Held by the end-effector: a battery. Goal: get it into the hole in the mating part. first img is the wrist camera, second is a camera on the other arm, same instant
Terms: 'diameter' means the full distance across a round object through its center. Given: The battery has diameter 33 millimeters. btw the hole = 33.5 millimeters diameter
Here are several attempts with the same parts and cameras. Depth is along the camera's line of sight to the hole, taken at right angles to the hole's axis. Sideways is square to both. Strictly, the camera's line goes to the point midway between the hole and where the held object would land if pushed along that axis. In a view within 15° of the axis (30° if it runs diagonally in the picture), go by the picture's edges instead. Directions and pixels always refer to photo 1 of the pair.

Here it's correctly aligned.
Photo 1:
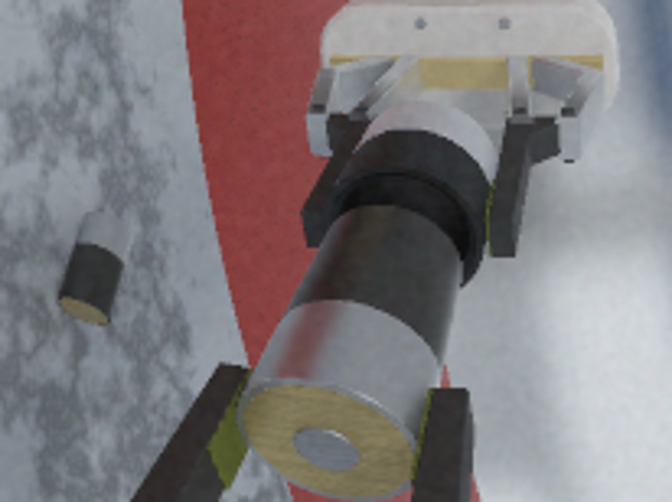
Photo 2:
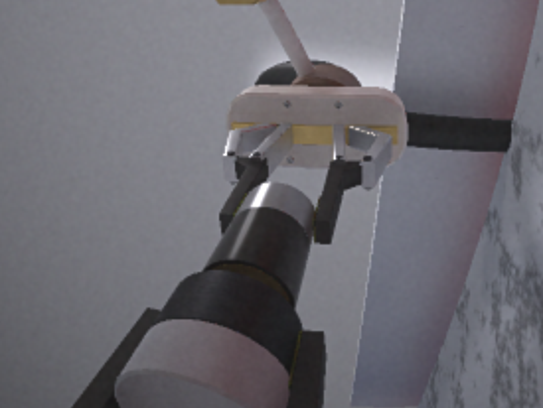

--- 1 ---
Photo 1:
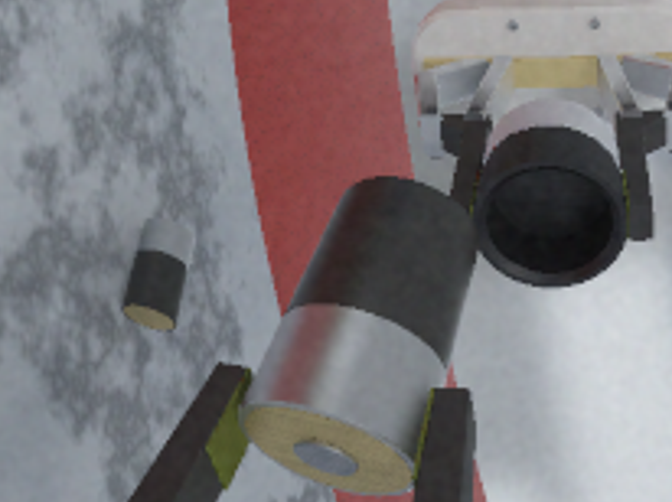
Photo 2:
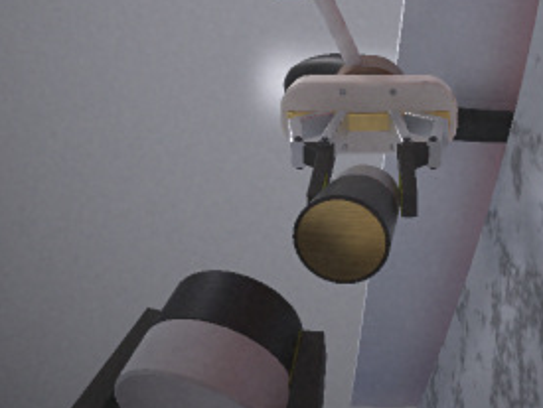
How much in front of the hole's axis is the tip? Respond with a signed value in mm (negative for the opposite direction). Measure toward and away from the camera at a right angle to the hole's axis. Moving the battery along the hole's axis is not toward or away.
9
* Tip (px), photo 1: x=408, y=229
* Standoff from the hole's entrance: 28 mm

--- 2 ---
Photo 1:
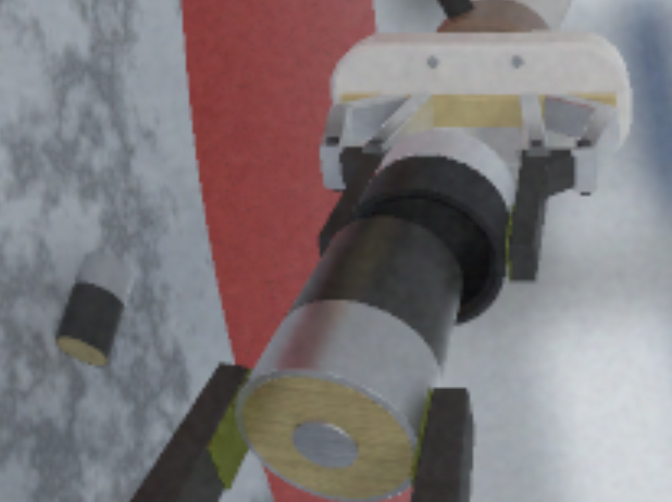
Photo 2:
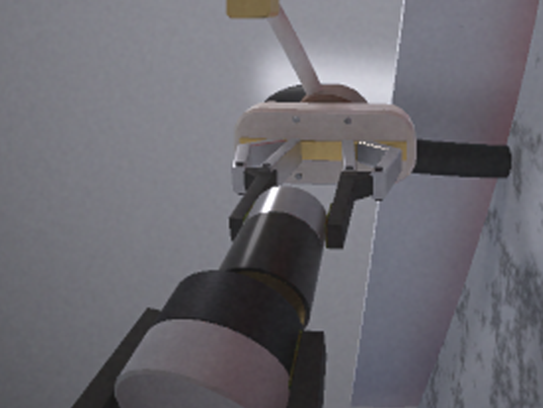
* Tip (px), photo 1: x=393, y=275
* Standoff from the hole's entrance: 8 mm

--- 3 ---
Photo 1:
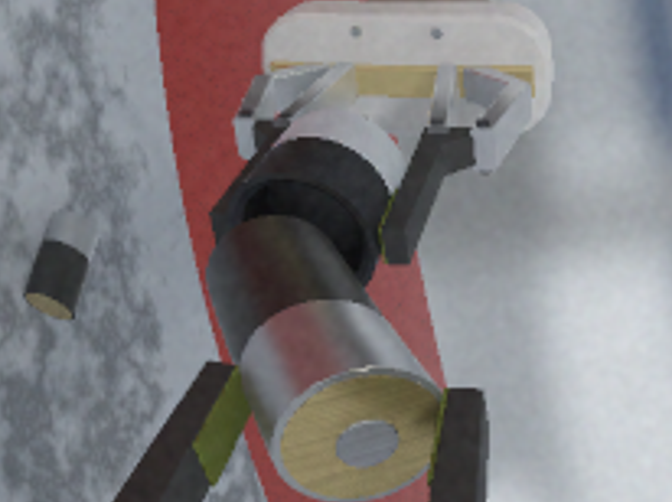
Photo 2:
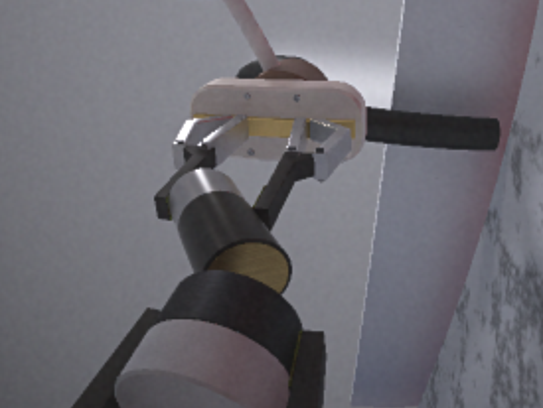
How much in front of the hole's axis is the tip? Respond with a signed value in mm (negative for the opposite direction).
3
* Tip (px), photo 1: x=274, y=275
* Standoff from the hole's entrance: 20 mm
